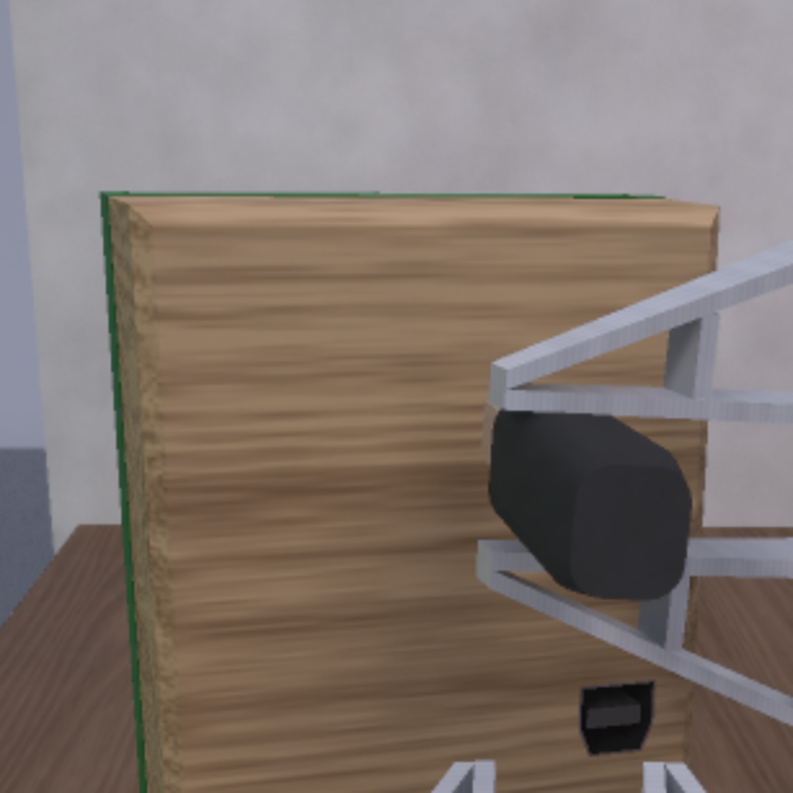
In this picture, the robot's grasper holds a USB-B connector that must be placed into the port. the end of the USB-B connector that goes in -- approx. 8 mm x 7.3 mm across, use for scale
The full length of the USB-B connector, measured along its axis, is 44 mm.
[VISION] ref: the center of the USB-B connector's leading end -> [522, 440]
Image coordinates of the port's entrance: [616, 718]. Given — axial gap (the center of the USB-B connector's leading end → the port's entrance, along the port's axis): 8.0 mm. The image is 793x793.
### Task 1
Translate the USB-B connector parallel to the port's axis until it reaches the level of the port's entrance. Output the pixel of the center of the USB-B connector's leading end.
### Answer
[495, 426]

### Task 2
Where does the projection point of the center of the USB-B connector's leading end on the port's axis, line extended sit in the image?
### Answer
[645, 742]

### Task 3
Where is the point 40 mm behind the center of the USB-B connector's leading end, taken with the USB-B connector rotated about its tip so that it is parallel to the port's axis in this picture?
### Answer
[698, 532]

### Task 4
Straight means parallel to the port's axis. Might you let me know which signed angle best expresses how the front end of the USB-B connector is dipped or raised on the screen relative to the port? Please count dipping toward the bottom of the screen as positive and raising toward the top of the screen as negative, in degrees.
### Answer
+1.7°

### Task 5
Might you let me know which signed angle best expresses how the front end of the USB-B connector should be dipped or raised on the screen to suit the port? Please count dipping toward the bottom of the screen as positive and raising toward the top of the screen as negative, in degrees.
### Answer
-1.7°

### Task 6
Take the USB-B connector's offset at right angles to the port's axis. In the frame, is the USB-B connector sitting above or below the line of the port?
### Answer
Above

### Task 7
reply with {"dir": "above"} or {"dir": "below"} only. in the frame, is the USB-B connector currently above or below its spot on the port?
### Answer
{"dir": "above"}

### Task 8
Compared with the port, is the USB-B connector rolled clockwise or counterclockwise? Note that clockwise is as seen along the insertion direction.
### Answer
clockwise

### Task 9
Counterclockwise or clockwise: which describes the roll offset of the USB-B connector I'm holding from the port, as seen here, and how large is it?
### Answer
Clockwise, 3.8°.

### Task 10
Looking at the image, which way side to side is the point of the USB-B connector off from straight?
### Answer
Right
